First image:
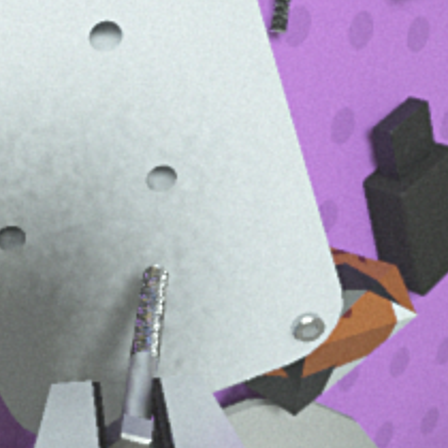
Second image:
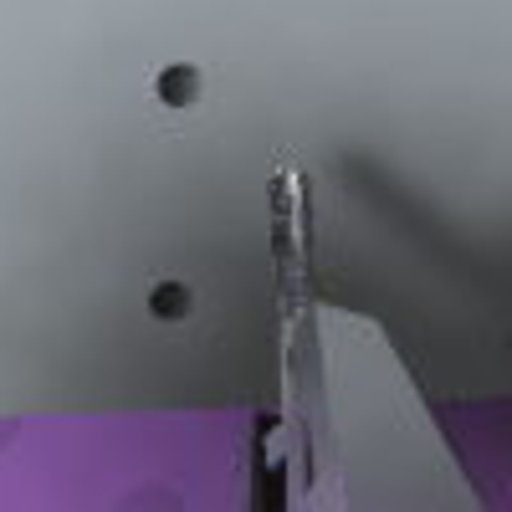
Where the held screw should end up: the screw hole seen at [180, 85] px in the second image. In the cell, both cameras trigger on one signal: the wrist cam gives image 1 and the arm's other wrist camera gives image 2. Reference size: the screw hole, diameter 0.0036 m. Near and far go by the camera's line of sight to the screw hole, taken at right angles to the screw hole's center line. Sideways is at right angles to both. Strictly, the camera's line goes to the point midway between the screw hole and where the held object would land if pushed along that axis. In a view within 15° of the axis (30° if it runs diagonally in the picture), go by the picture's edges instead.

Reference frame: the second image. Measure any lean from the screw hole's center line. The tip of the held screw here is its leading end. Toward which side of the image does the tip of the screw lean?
Right
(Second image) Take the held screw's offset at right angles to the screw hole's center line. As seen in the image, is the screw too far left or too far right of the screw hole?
Too far right
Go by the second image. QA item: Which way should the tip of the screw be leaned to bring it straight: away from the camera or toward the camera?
The tip should be leaned 15° away from the camera.
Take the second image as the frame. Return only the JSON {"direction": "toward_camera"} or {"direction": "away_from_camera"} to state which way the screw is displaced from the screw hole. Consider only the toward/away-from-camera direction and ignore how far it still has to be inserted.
{"direction": "away_from_camera"}
